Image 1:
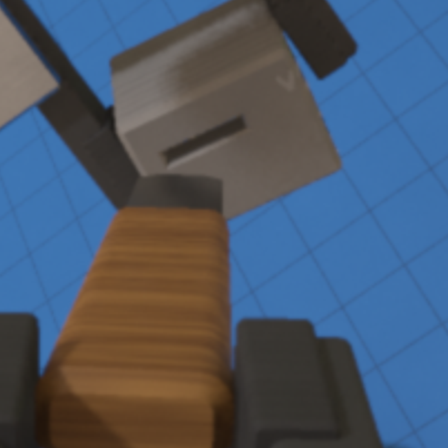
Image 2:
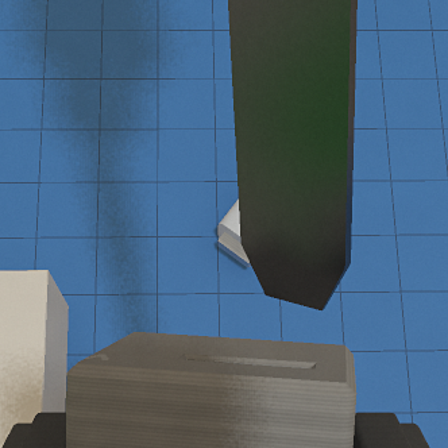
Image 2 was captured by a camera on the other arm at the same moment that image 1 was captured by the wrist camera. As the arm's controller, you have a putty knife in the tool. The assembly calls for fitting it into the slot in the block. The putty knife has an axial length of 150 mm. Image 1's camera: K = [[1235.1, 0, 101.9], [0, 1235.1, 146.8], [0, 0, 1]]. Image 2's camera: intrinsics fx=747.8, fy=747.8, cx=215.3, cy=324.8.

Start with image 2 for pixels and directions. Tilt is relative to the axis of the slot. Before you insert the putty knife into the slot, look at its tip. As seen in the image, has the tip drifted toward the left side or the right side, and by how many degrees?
The right side, 4 degrees

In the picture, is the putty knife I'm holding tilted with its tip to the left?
No

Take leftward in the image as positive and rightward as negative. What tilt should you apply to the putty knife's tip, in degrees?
4°

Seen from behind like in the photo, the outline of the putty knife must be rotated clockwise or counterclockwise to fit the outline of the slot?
counterclockwise

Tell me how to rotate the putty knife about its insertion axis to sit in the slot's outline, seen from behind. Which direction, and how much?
Counterclockwise, 28 degrees

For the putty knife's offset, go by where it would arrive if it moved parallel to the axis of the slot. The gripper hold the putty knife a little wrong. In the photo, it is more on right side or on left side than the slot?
Right side

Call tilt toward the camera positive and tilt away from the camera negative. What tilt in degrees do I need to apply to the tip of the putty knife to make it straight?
+22°

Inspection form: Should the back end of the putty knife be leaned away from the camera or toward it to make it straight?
The back end should be leaned 22° away from the camera.
